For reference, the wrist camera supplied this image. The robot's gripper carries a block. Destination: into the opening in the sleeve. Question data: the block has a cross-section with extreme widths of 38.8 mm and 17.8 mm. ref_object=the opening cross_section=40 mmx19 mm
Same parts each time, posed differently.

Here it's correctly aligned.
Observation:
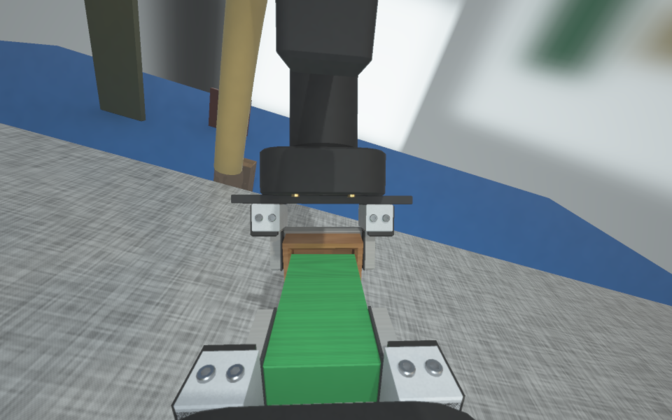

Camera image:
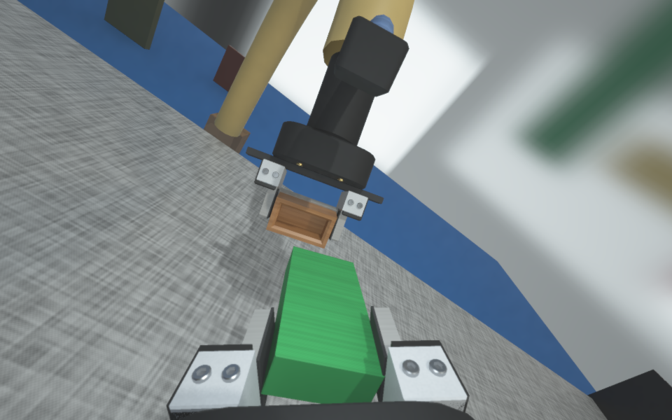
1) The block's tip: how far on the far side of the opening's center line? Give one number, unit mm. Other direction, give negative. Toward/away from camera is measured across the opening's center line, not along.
6
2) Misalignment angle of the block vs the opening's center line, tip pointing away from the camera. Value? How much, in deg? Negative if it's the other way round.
0
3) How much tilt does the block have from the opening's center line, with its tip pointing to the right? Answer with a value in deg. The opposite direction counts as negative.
-2
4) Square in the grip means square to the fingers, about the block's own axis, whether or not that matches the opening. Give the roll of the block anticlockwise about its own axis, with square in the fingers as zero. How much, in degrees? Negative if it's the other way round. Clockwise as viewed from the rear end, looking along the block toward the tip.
-18

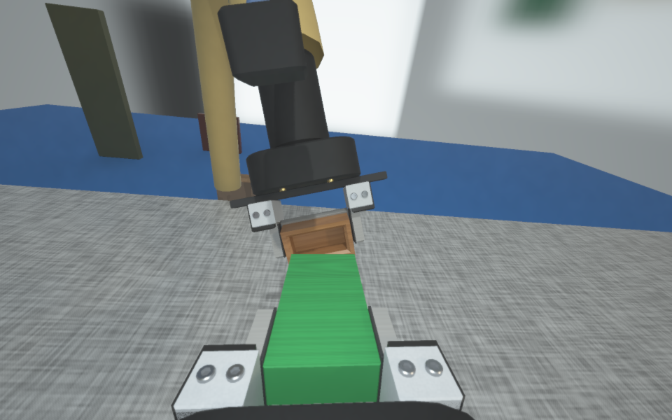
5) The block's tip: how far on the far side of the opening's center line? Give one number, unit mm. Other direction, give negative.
2
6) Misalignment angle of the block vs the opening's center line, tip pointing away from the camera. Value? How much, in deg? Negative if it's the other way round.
0
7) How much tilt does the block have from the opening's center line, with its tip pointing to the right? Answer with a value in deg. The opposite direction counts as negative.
2
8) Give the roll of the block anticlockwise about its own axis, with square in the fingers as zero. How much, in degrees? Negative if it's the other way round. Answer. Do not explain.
0

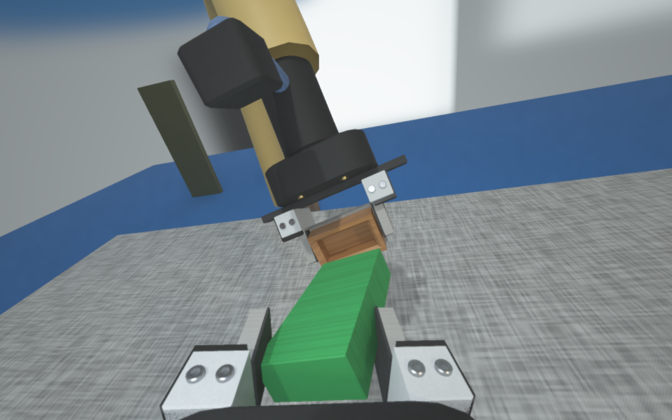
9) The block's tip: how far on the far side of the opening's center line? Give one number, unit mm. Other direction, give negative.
3
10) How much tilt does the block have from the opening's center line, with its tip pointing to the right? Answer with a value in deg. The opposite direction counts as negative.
11
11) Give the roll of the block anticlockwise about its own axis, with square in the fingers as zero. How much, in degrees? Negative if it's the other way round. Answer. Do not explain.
26

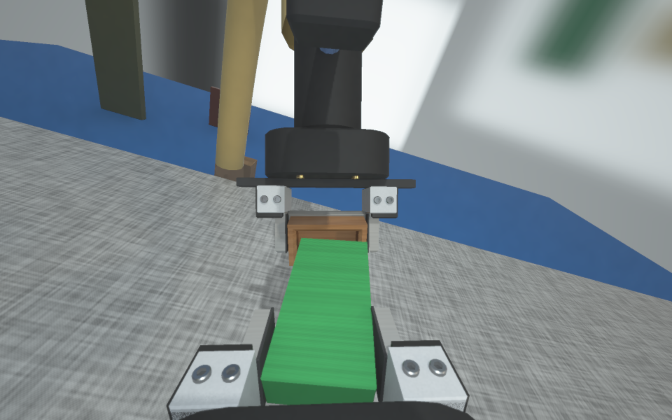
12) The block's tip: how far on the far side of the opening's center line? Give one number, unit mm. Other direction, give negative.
-1
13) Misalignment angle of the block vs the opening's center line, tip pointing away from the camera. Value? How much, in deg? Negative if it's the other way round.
-13
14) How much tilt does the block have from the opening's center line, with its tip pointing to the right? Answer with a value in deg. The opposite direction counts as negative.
7
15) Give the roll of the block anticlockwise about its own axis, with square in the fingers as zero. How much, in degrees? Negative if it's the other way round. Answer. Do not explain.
0

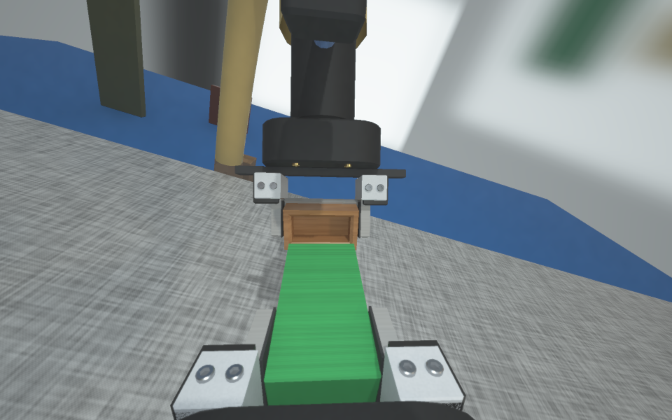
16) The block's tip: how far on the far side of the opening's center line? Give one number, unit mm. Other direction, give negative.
8
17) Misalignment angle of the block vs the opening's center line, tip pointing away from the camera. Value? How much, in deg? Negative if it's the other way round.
-10
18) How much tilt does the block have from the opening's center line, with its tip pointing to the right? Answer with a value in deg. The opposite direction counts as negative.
-1
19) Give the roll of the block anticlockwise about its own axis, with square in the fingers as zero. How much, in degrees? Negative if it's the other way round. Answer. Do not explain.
-1

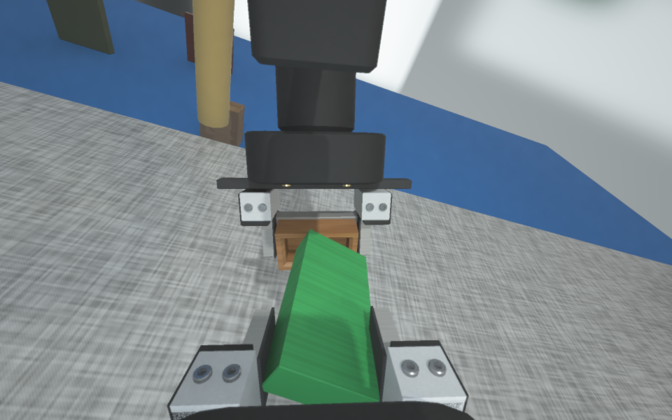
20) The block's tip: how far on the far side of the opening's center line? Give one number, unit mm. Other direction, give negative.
-3
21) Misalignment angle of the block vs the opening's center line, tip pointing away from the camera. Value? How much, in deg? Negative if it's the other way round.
0
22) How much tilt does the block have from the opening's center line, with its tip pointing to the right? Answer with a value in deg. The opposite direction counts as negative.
6
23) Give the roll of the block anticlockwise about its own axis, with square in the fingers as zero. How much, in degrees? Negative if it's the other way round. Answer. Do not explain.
-29

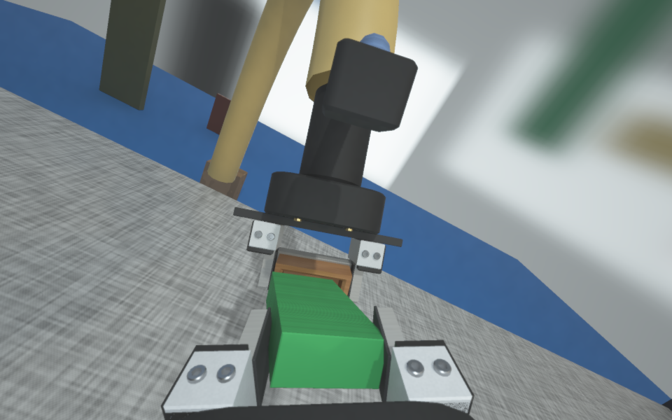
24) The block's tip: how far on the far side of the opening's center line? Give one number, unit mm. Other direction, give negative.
-3
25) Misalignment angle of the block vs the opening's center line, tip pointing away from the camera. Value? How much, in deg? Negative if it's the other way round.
13
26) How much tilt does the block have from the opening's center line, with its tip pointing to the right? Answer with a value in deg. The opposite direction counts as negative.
-11
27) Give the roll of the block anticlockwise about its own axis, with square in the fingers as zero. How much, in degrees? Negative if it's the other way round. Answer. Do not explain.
-12
